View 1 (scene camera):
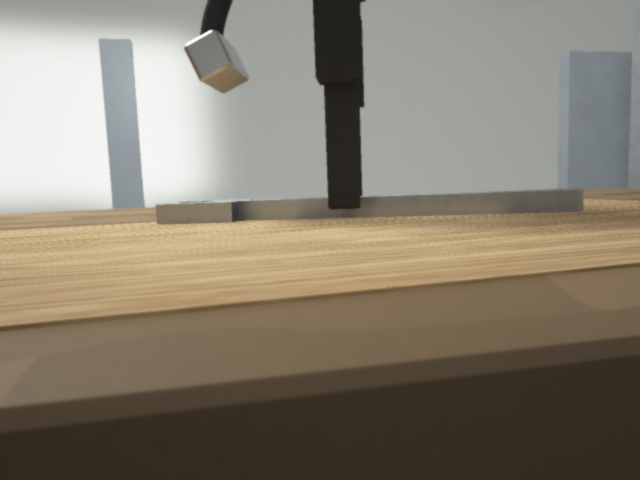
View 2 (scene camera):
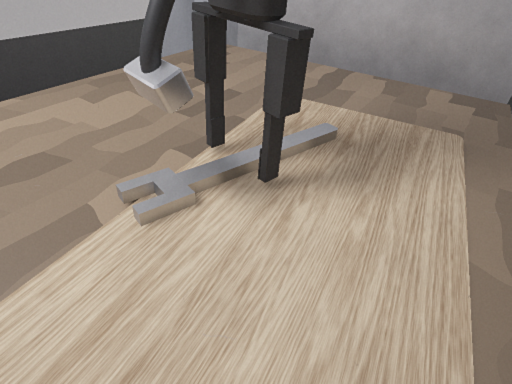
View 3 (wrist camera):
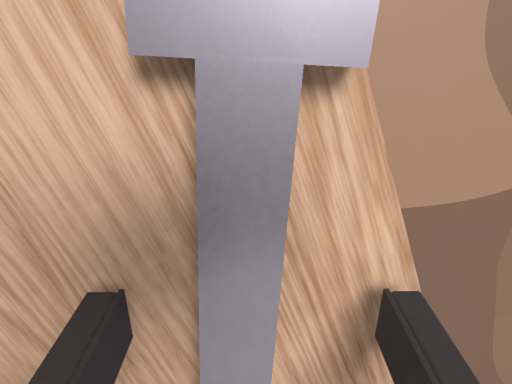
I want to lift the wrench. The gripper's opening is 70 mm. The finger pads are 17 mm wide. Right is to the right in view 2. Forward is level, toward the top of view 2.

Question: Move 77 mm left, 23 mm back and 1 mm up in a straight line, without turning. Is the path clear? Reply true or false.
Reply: false
